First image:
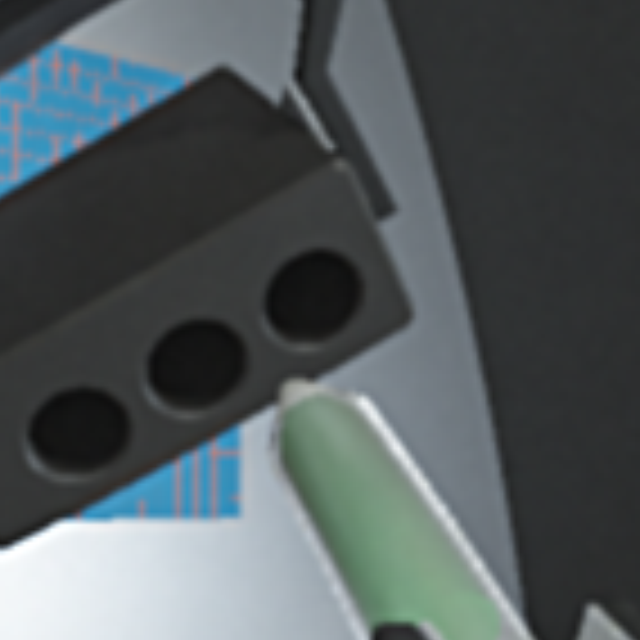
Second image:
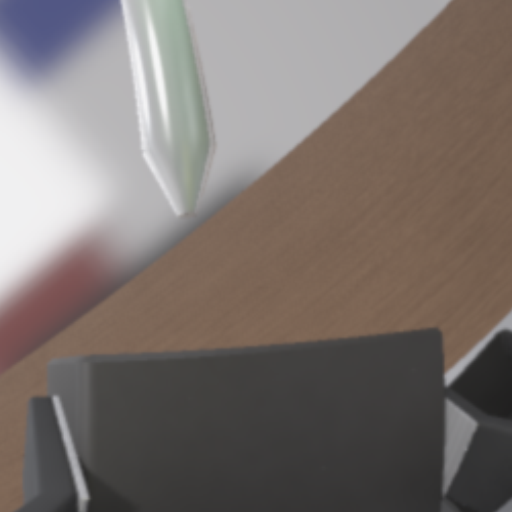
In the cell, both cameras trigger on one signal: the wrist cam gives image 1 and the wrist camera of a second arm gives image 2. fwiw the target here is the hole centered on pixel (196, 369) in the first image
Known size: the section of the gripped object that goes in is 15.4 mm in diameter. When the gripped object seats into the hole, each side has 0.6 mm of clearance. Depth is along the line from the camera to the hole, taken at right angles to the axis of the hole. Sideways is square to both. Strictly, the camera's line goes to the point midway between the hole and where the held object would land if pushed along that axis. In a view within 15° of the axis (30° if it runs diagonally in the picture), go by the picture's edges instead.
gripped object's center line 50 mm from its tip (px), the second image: (156, 7)
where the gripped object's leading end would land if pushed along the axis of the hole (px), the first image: (241, 314)
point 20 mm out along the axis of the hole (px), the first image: (228, 430)

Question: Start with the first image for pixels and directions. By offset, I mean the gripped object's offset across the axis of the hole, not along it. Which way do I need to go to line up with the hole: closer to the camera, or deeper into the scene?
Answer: Deeper into the scene.

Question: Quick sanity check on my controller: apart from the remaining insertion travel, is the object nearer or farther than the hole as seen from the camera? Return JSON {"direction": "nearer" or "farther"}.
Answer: {"direction": "nearer"}
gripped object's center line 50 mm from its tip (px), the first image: (425, 611)
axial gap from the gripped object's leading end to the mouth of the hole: 27 mm

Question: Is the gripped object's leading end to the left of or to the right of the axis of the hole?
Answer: right

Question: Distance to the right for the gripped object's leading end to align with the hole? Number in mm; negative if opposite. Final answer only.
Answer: -11
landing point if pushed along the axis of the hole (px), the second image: (197, 351)
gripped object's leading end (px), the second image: (187, 215)

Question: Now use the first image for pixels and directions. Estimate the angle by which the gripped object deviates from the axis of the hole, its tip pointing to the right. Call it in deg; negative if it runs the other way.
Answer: 0

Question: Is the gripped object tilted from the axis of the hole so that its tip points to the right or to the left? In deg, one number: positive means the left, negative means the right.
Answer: 0
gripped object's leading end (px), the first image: (292, 392)
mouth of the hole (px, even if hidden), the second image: (233, 349)
